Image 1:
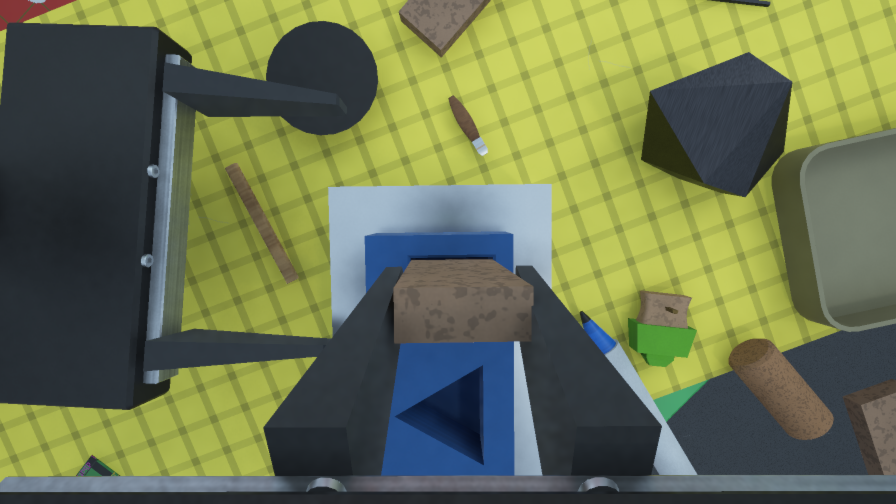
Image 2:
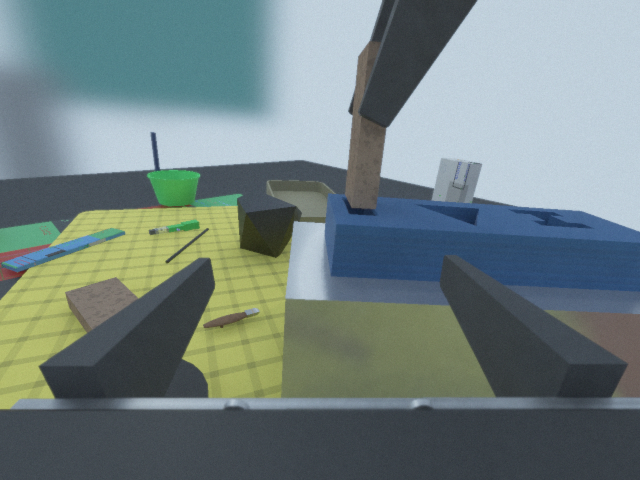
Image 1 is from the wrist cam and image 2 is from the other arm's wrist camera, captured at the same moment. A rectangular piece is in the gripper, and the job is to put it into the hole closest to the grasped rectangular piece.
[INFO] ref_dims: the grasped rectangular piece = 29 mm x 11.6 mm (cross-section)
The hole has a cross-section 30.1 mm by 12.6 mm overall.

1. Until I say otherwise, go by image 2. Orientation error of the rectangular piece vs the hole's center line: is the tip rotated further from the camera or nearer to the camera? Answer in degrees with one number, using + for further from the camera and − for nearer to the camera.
-2

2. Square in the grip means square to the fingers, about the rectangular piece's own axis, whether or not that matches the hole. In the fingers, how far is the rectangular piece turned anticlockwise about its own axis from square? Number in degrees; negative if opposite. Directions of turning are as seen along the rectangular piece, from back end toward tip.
0

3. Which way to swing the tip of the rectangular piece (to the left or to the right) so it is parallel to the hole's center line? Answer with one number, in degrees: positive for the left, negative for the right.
1

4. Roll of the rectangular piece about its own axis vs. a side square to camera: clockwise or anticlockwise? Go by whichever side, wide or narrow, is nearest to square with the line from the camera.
Anticlockwise

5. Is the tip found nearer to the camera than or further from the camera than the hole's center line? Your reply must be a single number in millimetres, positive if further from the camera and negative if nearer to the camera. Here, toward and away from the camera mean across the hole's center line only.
0
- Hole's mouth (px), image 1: (451, 275)
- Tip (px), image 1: (452, 275)
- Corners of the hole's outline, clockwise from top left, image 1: (410, 258), (493, 257), (493, 291), (410, 292)
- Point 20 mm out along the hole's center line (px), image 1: (452, 283)
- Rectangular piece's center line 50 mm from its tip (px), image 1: (459, 299)
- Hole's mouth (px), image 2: (358, 205)
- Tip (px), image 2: (359, 201)
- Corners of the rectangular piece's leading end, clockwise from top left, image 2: (344, 194), (365, 195), (376, 209), (351, 207)
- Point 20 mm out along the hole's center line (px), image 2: (363, 167)
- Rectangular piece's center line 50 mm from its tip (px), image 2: (370, 95)
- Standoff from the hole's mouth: 2 mm
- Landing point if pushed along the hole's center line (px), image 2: (358, 205)
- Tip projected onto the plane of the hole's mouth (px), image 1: (452, 274)
